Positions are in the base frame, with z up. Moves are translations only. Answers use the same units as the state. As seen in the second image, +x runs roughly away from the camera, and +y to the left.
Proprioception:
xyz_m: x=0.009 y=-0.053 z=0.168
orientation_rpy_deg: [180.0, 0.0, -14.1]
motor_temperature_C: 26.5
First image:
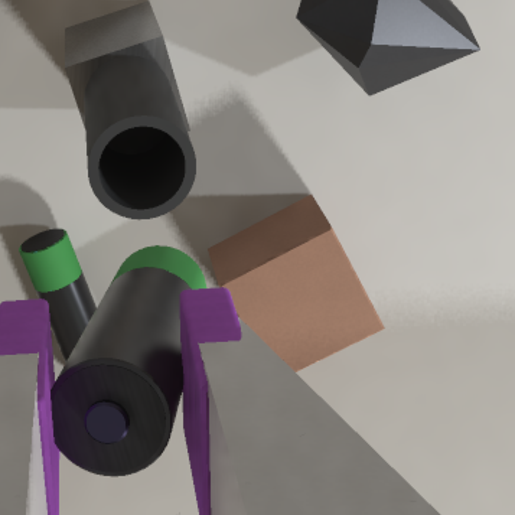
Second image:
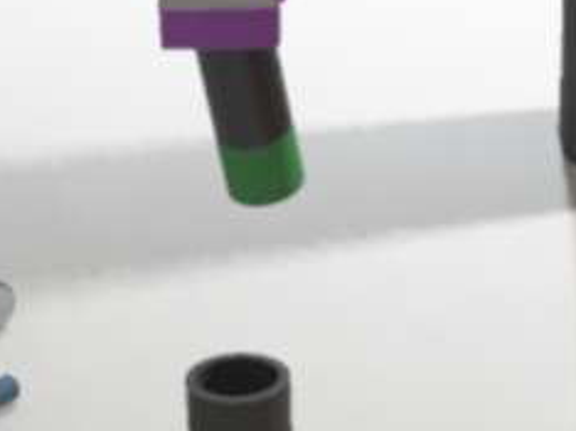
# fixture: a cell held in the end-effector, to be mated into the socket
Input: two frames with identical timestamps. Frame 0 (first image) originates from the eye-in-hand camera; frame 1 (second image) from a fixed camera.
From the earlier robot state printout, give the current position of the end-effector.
x=0.009 y=-0.053 z=0.168
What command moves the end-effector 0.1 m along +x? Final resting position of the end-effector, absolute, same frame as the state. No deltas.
x=0.109 y=-0.053 z=0.168
